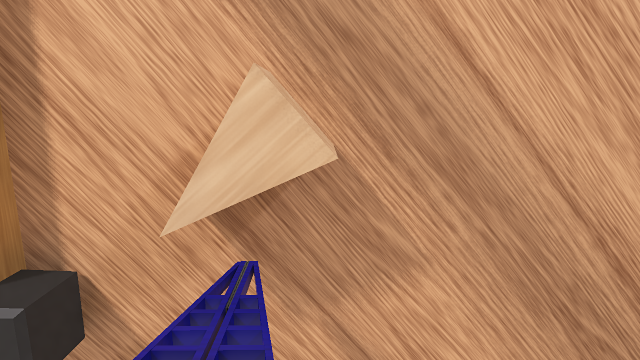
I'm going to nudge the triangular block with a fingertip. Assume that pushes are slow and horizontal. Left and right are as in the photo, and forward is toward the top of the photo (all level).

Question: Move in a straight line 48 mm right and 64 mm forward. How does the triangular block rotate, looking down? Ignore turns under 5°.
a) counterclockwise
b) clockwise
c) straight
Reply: a

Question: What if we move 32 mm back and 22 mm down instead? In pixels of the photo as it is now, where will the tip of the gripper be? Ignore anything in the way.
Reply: (258, 302)

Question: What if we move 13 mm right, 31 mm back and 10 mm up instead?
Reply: (277, 340)

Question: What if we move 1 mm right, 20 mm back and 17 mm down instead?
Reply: (257, 286)

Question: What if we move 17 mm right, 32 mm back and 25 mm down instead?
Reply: (291, 298)

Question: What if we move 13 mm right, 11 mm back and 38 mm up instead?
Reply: (264, 346)

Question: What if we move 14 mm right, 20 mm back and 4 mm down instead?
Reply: (281, 300)
